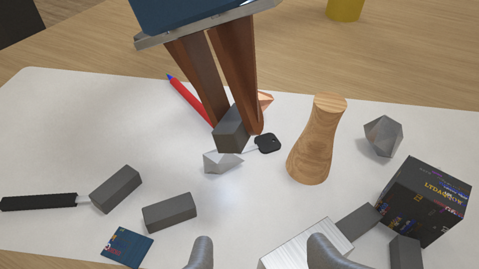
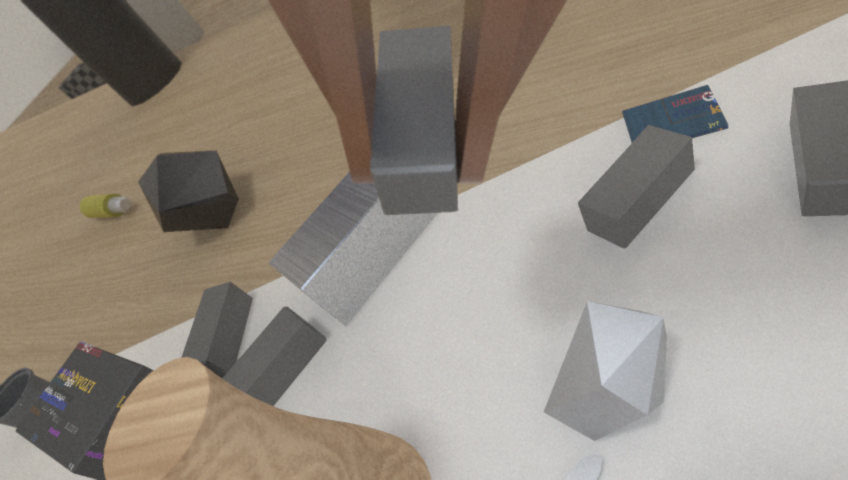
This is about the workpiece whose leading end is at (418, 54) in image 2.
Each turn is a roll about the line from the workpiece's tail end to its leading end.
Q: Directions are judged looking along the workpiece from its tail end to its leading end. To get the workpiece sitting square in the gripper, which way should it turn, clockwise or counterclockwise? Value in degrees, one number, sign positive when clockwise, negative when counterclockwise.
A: +6
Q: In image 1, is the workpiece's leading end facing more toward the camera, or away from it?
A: toward
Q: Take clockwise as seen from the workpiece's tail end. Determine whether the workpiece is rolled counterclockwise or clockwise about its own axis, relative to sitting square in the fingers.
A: counterclockwise
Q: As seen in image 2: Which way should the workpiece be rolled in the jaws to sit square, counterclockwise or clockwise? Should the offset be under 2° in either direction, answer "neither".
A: clockwise
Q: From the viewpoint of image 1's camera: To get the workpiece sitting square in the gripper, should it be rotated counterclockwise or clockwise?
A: counterclockwise
